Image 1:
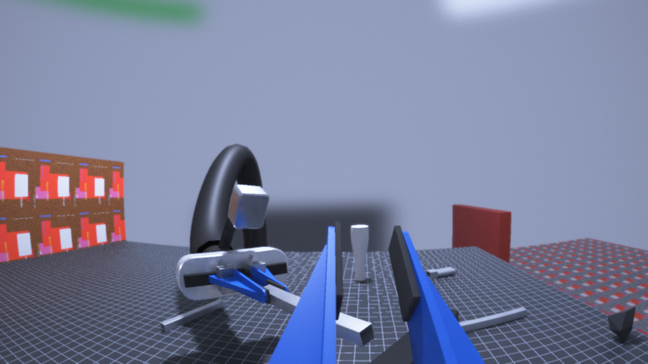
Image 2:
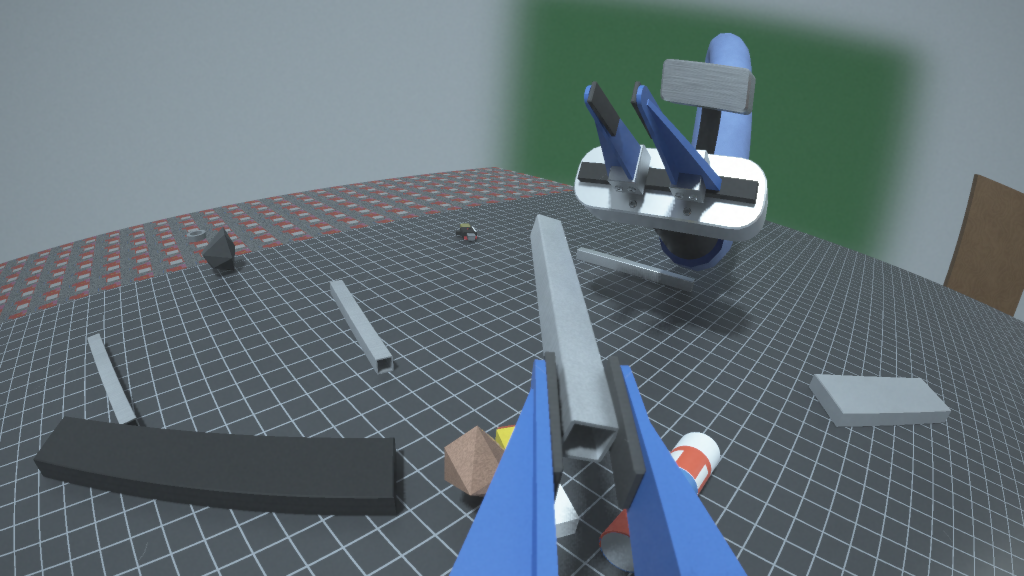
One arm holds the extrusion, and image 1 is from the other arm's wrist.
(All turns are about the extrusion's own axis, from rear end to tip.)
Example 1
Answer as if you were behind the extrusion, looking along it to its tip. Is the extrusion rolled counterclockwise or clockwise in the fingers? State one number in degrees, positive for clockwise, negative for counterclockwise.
12.6
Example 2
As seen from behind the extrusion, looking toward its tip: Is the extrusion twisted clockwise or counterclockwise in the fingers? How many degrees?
12.6 deg clockwise
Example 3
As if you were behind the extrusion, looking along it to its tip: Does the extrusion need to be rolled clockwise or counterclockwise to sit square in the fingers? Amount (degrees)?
12.6 deg counterclockwise
